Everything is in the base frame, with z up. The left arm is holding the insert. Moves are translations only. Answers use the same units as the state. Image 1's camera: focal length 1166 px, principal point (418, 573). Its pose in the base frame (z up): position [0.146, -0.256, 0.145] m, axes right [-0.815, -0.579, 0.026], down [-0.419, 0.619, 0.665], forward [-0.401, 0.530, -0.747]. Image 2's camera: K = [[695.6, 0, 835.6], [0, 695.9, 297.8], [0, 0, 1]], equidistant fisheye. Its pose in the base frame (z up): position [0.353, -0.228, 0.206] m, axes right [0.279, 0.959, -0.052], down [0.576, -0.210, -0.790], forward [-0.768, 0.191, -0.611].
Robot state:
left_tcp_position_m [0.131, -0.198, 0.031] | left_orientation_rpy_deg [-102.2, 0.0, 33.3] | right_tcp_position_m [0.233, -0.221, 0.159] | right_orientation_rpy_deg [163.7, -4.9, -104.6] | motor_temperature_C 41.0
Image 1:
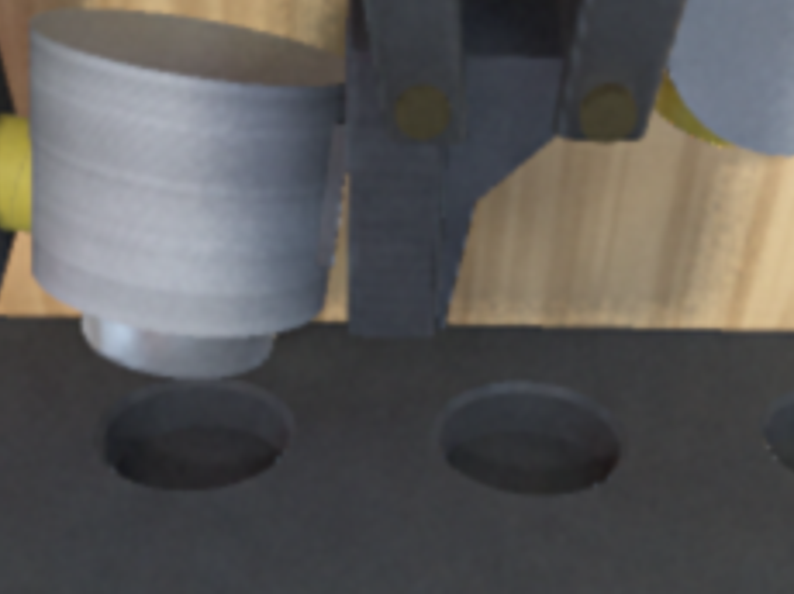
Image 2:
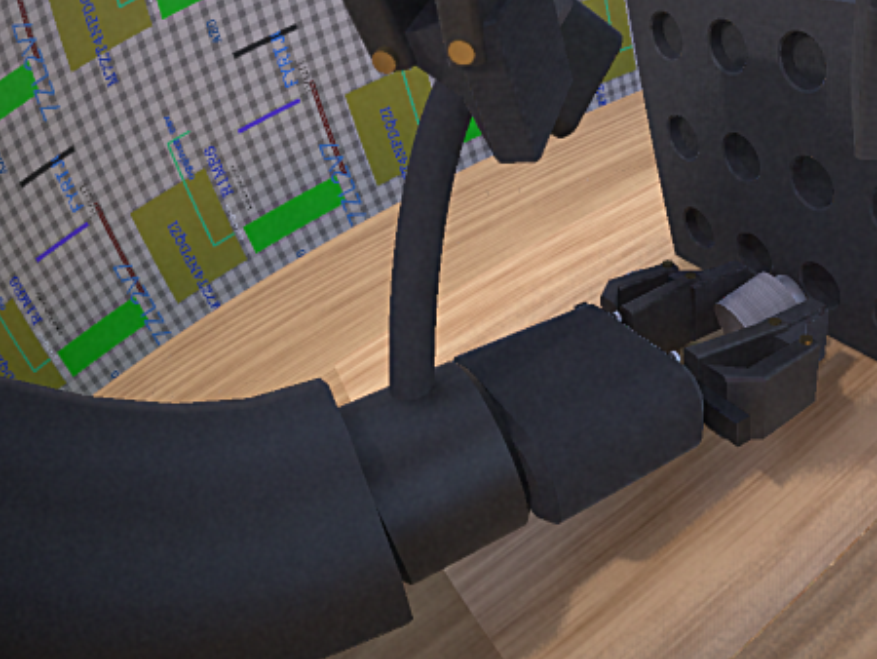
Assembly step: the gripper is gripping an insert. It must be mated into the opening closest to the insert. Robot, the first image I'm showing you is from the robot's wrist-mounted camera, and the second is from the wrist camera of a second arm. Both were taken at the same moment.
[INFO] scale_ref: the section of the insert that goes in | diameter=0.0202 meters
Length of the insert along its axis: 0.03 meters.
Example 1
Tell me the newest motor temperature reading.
41.0 C
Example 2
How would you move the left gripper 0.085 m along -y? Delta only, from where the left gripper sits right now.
[0.000, -0.085, 0.000]
